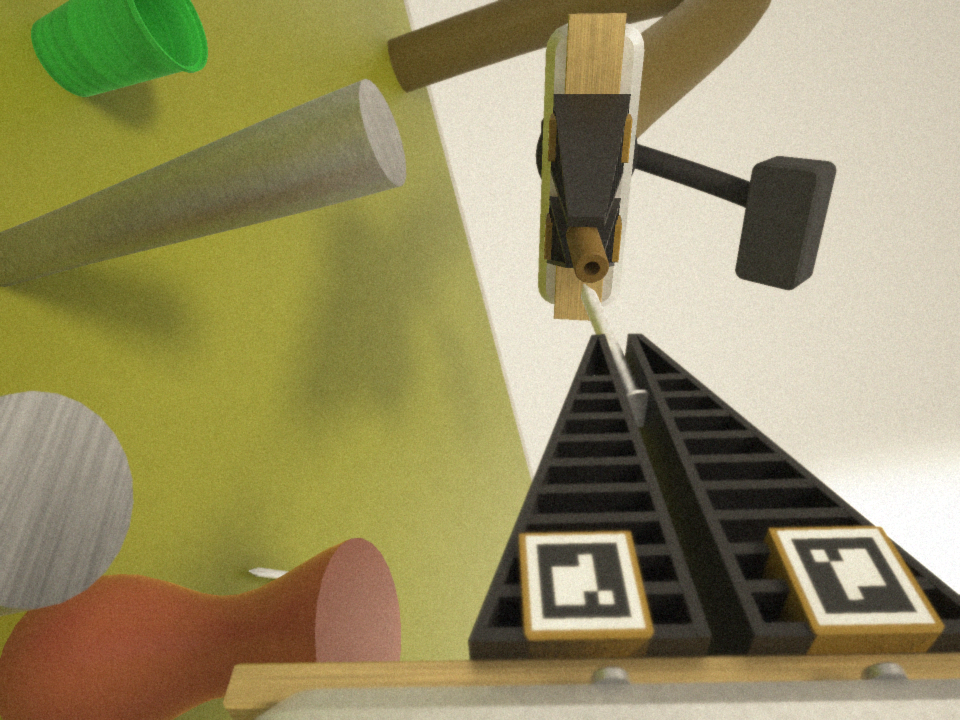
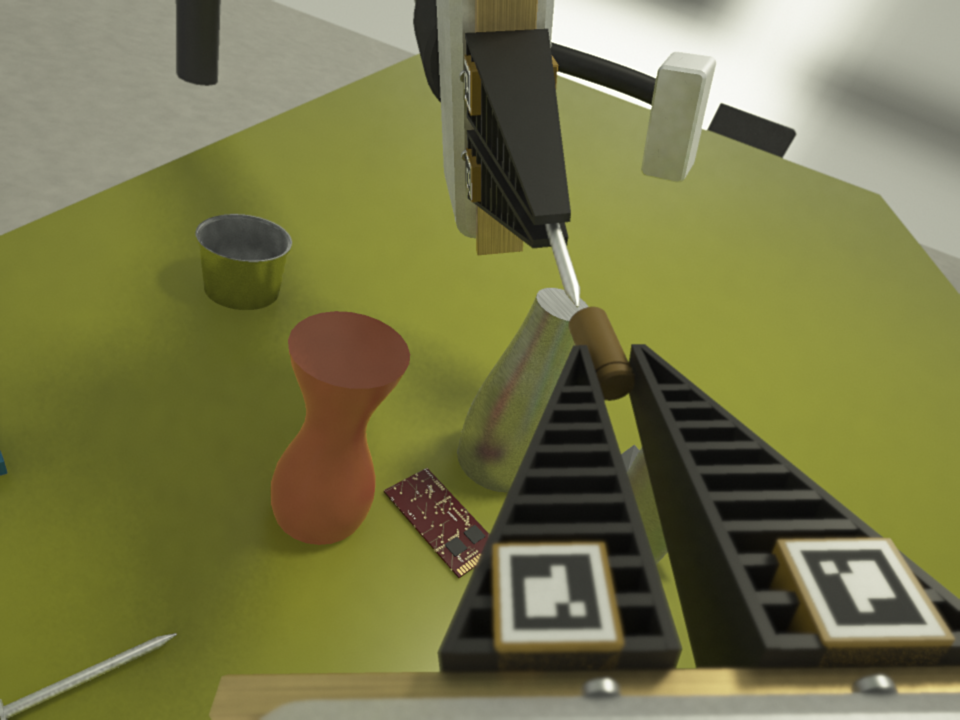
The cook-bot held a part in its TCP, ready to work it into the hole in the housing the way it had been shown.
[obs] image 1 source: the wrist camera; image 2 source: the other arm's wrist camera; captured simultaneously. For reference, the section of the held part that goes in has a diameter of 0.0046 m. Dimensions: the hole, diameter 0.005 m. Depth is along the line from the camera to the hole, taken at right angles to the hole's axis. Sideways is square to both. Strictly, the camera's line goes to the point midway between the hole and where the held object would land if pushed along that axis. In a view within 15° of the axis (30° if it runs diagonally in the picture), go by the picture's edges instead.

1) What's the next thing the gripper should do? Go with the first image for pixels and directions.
Tilt the part's rear end 4.5° to the left, pivoting on its tip. Shift the part 4 mm to the right and 2 mm away from the viewer. Then slide it straight in.
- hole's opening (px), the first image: [591, 268]
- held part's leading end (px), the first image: [583, 284]
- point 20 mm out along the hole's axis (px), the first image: [601, 302]
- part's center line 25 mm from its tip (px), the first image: [602, 329]
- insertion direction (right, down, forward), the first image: [0.00, -0.61, 0.79]
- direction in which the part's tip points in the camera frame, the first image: [-0.07, -0.57, 0.82]
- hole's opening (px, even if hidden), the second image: [587, 321]
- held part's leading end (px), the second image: [577, 306]
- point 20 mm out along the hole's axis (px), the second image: [568, 276]
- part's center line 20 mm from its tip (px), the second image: [563, 262]
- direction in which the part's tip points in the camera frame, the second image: [0.11, 0.75, -0.65]
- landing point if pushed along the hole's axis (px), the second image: [587, 331]
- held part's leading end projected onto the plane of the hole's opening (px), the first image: [579, 267]
